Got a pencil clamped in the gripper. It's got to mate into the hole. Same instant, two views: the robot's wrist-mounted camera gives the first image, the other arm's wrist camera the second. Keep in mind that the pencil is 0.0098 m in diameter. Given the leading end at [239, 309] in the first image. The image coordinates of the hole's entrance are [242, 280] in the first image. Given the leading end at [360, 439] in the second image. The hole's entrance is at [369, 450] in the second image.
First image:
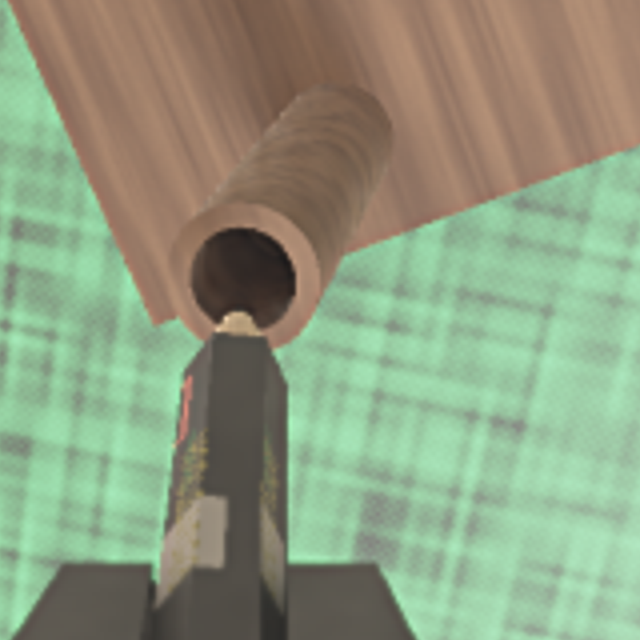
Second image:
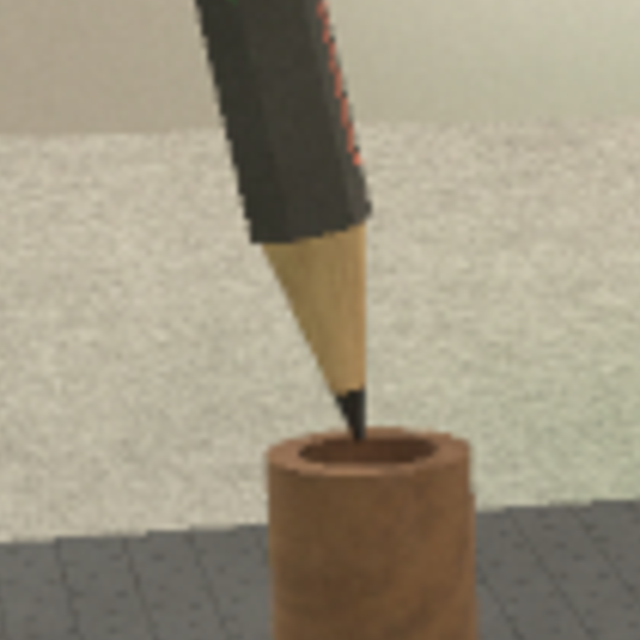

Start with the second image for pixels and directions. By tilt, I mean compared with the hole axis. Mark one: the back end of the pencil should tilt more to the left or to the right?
right
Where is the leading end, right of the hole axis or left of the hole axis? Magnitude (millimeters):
left, 0.7 mm
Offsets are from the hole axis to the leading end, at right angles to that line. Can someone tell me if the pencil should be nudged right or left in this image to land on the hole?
It should be nudged right.
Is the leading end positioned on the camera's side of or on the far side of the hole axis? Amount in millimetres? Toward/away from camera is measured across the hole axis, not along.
far side, 2.9 mm
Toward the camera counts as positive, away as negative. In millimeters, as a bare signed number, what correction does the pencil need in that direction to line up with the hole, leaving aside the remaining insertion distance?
2.9
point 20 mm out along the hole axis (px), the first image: [203, 339]
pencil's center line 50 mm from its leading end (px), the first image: [225, 538]
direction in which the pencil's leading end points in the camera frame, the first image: [0.00, -0.48, 0.88]
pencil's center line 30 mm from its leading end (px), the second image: [276, 72]
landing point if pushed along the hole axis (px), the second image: [360, 442]
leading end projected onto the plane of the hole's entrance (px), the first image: [239, 309]
